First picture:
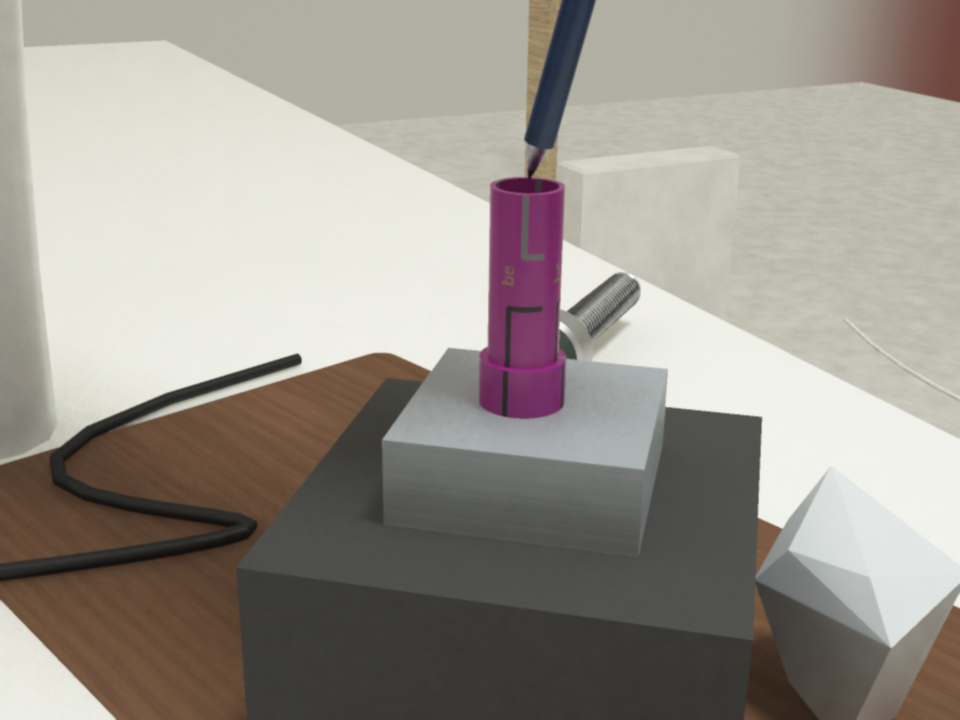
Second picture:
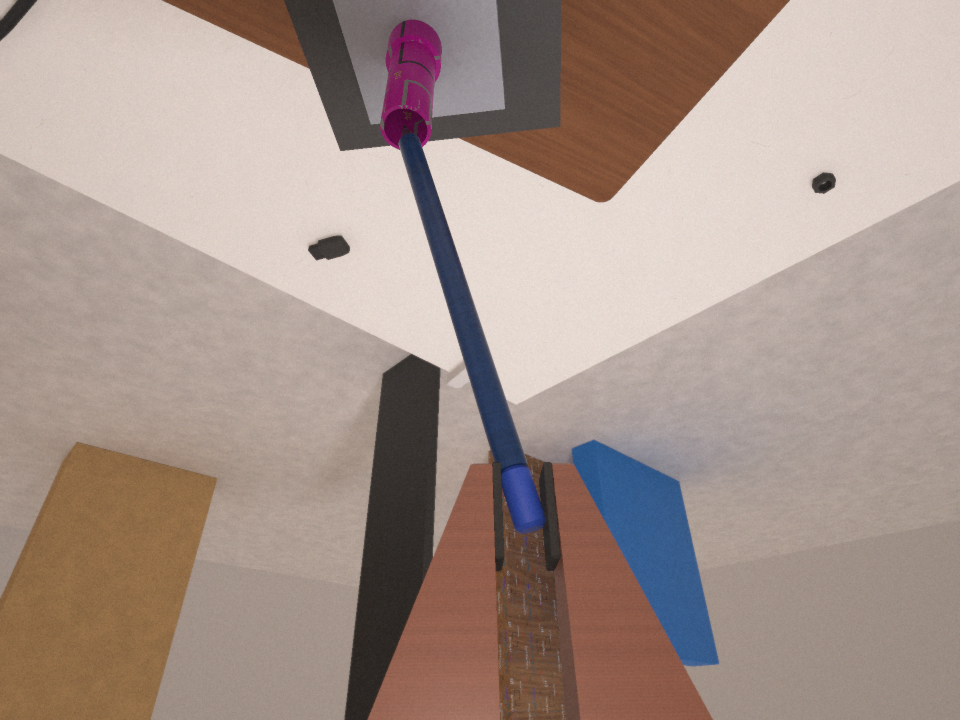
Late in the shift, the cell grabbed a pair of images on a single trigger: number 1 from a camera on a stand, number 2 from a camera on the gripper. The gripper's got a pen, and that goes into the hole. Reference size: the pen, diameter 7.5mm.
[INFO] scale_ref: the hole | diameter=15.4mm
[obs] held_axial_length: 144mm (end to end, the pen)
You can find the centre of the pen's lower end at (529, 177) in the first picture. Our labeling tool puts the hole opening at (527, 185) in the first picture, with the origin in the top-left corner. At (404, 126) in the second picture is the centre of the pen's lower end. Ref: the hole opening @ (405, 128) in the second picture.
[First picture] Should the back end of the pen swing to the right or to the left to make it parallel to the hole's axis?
left
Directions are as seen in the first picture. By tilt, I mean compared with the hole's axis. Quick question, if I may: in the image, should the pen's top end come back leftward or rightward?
It should come back 13° leftward.
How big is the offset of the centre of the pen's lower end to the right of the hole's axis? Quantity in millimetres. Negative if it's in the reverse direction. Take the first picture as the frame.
0.4
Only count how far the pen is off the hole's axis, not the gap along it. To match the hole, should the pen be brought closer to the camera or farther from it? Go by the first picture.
Closer
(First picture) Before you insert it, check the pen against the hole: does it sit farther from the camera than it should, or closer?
Farther
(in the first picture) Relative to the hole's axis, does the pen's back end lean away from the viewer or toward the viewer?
toward
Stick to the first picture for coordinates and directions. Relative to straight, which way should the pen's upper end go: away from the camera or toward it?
Its upper end should go away from the camera.
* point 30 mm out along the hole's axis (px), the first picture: (531, 57)
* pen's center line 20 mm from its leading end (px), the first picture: (551, 99)
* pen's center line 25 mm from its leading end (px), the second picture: (419, 173)
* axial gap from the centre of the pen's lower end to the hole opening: 1.5 mm
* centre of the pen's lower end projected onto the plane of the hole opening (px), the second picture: (404, 123)
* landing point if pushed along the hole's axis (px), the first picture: (529, 183)
